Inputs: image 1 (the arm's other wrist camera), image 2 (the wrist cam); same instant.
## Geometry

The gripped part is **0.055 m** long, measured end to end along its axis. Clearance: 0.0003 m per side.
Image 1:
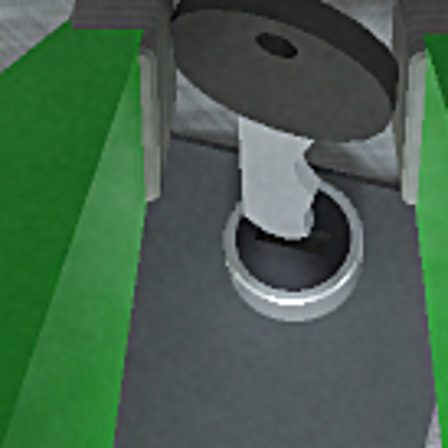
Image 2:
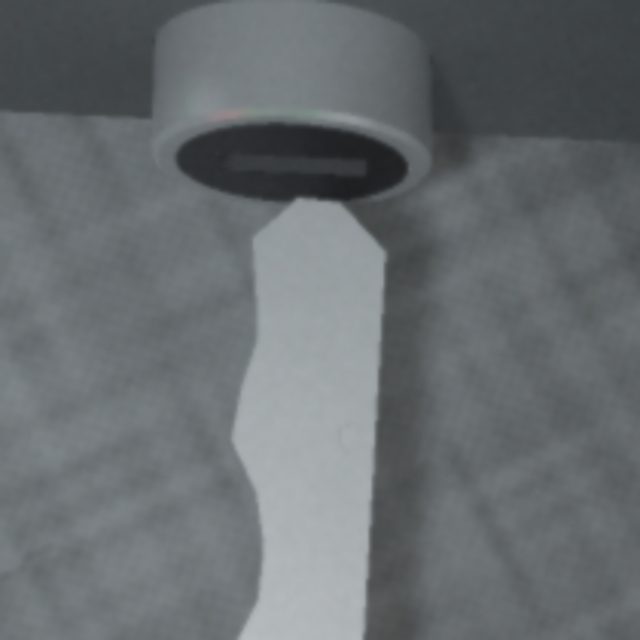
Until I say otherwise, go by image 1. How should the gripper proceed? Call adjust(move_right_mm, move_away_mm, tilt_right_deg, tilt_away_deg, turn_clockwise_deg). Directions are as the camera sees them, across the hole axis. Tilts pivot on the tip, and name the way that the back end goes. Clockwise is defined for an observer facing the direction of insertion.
adjust(1.5, -0.5, -3, 1, -5)
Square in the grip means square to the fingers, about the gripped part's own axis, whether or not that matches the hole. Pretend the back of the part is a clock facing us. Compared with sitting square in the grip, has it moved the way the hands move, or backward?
It has moved the way the hands move, 19°.
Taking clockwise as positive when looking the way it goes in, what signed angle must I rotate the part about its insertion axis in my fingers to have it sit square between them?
-19°
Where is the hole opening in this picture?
(293, 237)
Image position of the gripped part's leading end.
(280, 226)
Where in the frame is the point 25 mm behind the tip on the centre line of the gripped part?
(281, 145)
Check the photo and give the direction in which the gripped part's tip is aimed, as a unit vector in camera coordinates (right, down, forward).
[0.00, 0.50, 0.87]
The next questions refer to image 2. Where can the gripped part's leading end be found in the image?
(317, 206)
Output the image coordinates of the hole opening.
(293, 164)
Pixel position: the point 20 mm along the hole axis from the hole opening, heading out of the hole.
(288, 463)
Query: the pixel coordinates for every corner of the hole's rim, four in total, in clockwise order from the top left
(218, 152), (367, 159), (366, 175), (219, 169)
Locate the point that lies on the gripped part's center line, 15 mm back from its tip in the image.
(302, 430)
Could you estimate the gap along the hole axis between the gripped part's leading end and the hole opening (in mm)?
3 mm
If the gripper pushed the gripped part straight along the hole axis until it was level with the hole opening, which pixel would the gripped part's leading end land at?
(317, 165)
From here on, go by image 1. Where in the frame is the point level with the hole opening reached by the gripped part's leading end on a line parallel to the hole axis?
(281, 235)
